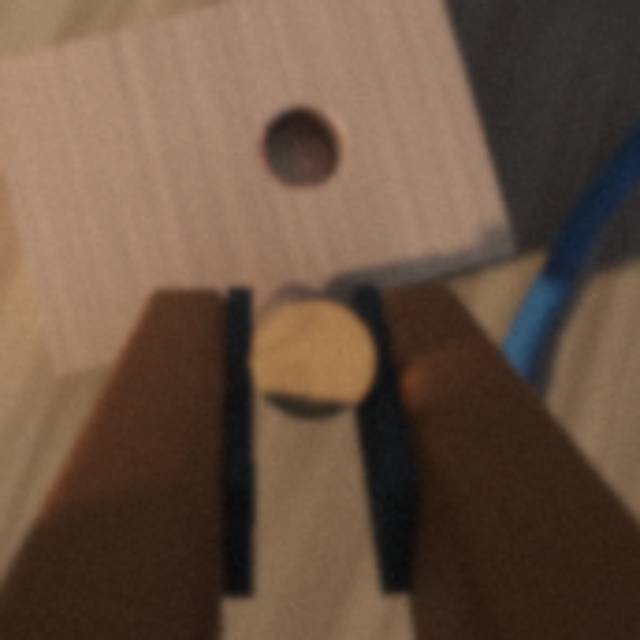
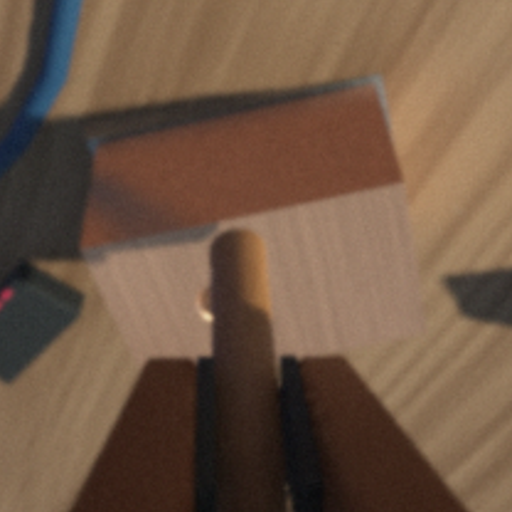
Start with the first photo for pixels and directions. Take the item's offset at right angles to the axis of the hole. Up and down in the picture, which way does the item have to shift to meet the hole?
Up
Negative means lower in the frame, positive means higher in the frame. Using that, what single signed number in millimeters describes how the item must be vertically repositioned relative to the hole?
+19 mm
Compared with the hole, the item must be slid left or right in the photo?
Right
